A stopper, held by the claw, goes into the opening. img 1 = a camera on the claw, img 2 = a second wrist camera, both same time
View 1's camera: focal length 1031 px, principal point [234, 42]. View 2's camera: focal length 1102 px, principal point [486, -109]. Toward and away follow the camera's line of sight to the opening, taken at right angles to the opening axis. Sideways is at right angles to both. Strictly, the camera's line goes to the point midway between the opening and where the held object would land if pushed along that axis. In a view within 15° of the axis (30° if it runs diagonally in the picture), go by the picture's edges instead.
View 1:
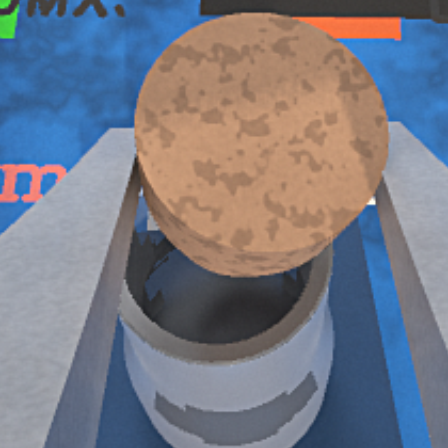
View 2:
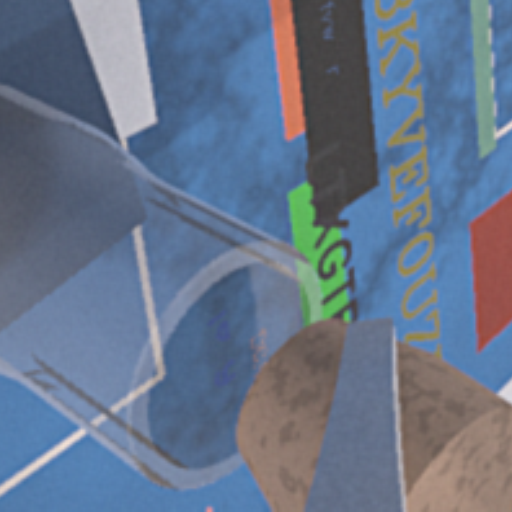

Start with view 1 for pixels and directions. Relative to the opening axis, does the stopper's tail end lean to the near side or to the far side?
near side

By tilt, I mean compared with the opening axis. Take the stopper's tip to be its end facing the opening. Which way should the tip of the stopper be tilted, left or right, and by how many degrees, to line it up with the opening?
Right, 7 degrees

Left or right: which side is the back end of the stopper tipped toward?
Right

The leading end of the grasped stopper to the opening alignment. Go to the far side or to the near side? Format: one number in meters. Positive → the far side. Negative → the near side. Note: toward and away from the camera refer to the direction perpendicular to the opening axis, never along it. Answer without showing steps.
-0.0031

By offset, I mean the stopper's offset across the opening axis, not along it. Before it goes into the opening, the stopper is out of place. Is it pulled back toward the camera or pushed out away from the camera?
Pushed out
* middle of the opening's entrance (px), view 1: [217, 246]
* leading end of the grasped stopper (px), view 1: [237, 201]
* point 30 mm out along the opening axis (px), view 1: [205, 155]
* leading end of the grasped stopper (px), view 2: [300, 390]
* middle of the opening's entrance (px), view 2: [234, 363]
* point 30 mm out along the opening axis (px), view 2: [414, 474]
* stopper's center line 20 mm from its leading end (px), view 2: [414, 488]
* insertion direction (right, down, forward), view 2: [-0.79, -0.15, 0.60]
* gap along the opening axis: 0.0078 m
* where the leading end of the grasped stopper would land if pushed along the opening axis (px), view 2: [258, 365]
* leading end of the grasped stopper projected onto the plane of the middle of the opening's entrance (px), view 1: [239, 222]

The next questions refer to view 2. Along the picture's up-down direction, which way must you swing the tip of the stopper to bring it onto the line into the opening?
Downward

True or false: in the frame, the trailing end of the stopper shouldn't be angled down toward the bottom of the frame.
True

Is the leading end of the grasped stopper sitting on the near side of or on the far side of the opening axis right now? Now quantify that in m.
far side, 0.0043 m

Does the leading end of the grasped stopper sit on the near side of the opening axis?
no
